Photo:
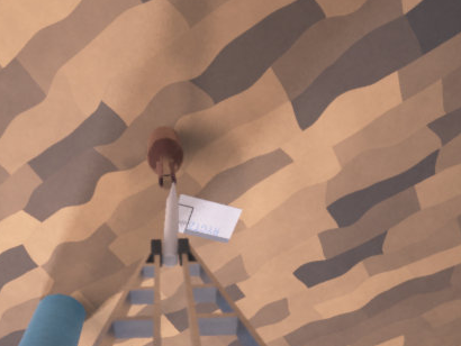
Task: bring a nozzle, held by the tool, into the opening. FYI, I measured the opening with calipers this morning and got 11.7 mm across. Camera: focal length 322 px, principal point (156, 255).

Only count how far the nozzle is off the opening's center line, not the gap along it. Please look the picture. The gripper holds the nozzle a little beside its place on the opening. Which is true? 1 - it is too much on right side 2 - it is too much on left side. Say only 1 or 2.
1
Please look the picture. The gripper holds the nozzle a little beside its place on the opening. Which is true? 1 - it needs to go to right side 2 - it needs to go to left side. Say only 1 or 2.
2
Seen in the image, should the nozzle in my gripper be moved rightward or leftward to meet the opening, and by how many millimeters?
Leftward, 4.9 mm
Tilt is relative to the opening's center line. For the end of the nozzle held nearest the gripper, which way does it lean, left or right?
left
